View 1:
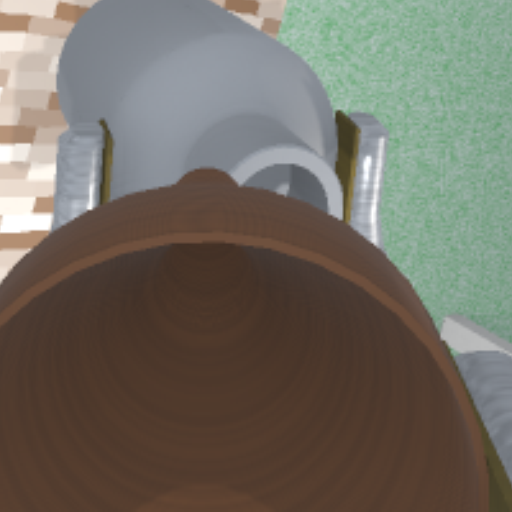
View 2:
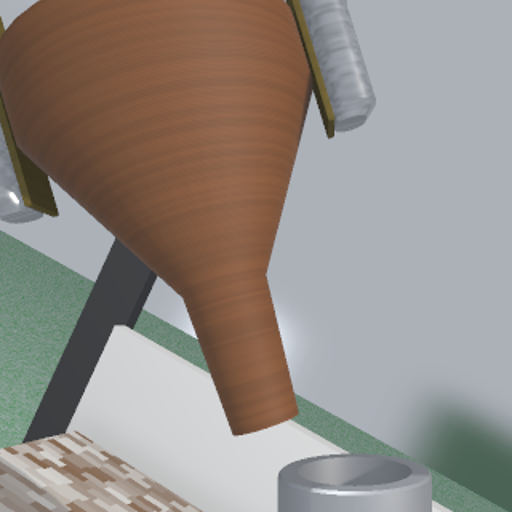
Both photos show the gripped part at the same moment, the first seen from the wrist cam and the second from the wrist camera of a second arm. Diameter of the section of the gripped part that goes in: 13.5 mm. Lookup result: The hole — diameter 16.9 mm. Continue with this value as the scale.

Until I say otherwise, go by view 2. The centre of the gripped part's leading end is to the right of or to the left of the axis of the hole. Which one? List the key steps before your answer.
Tip at [266, 423], hole at [354, 470]
Gap along the axis ≈ 5.9 mm
Pushed straight in, it lands at [265, 461]
Its miss has a component of 88.9 px left
Scale that way ≈ 6.56 px/mm
Offset = 88.9 / 6.56 = 13.6 mm
Final answer: Left

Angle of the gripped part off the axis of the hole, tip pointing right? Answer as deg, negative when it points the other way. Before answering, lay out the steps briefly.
Tip at [266, 423]
50 mm back along its center line: [176, 123]
If it were straight, that would be at [267, 111]
The difference has a component of 92.0 px left
At about 6.32 px/mm, that's 92.0 / 6.32 = 14.6 mm
Its tail end leans asin(14.6 / 50) = 17° that way, so its tip points right
Final answer: 17

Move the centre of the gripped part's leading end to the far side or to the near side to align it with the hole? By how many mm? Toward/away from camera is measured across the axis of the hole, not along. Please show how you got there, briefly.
View 2: tip at [266, 423], hole at [354, 470]
View 1: tip at [206, 203], hole at [279, 216]
Let g be the gap along the axis, d the offset away from view 2's camera, and s the offset to the right in view 2
s ≈ -13.6 mm
In view 2 it looks 7.0 mm out along the axis: 0.97 g + 0.24 d + 0.02 s = 7.0
In view 1 it looks -8.5 mm out along the axis: 0.52 g - 0.66 d + 0.54 s = -8.5
Solving: g = 5.9 mm, d = 6.4 mm
Final answer: 6.4 mm to the near side
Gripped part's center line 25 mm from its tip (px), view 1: [205, 289]
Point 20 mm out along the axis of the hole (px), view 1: [332, 274]
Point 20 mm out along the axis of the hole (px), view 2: [354, 334]
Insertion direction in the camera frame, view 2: [0.00, 1.00, -0.04]
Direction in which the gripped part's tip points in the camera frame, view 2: [0.29, 0.96, -0.02]
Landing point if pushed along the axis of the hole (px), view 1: [195, 188]
